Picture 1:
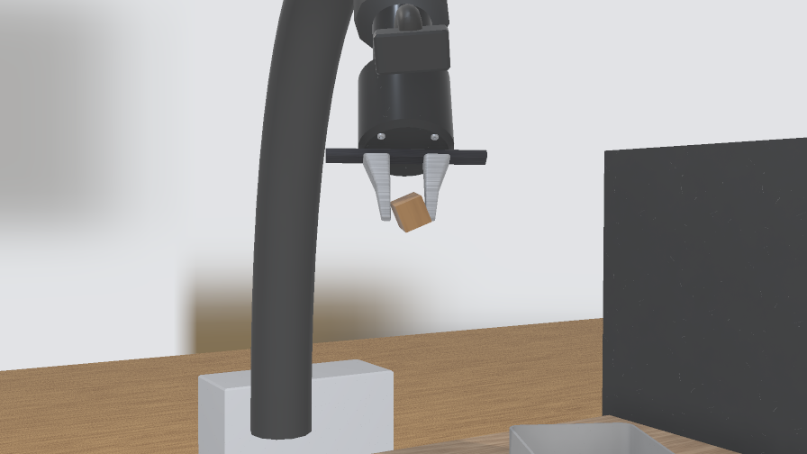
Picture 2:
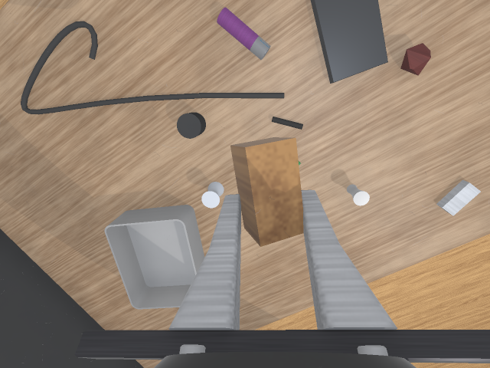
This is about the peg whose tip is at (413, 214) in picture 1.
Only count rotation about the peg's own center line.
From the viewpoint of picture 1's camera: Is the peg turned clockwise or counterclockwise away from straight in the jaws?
Counterclockwise
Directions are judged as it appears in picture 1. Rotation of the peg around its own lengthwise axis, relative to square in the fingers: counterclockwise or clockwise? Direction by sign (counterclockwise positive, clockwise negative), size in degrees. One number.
+23.2
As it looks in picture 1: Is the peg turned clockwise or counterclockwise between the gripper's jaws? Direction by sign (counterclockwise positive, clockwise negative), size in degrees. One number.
+23.2
